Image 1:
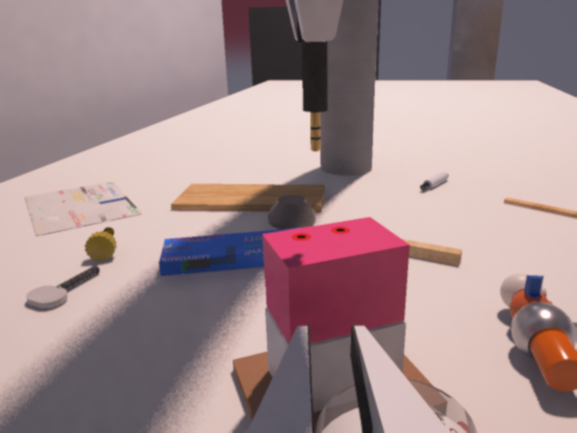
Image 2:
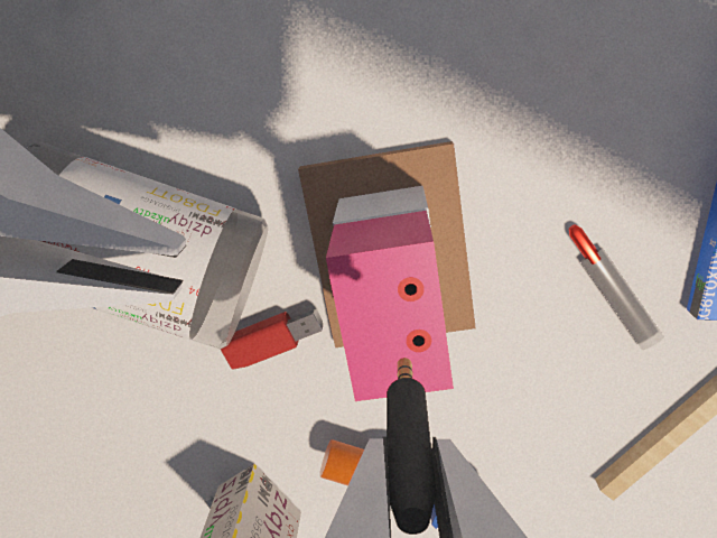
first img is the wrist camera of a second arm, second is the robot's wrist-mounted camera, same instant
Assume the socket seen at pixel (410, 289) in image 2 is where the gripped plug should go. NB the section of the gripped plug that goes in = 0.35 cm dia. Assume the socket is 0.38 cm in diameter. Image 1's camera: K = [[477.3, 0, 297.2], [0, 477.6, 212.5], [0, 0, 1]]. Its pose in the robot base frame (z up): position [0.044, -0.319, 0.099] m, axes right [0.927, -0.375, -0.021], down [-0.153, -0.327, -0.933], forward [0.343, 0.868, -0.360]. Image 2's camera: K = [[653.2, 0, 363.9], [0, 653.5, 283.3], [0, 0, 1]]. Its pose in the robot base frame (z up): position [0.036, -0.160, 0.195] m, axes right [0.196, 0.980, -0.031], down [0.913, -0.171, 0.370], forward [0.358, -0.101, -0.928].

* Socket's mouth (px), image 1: (301, 236)
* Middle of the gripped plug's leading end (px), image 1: (315, 150)
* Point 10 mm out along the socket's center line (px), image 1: (300, 212)
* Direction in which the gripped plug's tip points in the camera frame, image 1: [0.02, 0.93, 0.36]
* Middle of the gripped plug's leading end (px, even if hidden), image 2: (404, 363)
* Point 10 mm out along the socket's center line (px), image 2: (412, 303)
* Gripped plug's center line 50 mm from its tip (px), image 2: (412, 510)
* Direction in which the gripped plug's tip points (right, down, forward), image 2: [0.03, -0.37, 0.93]
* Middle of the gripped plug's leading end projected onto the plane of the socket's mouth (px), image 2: (401, 306)
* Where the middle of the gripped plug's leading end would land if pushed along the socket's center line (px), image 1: (316, 238)
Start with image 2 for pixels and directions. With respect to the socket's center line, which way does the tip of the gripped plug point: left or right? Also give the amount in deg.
0°
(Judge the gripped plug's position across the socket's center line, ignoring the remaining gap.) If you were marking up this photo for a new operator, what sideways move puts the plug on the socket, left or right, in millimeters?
Right, 3 mm
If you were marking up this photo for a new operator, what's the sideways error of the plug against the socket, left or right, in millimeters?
Left, 3 mm
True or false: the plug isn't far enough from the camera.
False
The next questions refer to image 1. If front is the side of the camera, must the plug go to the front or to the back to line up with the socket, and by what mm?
To the back, 1 mm.
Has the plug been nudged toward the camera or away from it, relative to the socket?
Toward it
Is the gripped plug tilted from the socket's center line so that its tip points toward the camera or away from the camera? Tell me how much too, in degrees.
0°
